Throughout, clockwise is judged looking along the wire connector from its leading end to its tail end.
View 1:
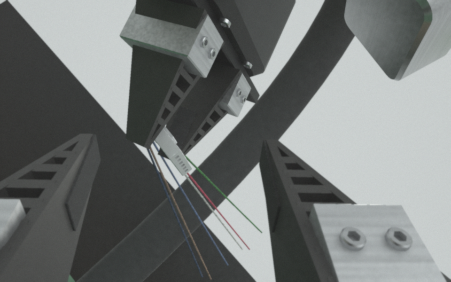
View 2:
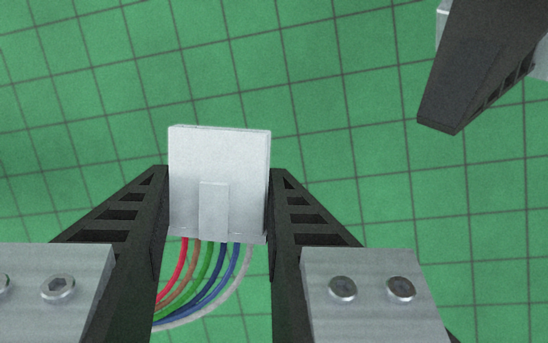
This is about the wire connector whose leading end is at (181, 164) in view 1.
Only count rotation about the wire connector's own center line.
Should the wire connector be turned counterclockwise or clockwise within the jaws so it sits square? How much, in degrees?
13° counterclockwise
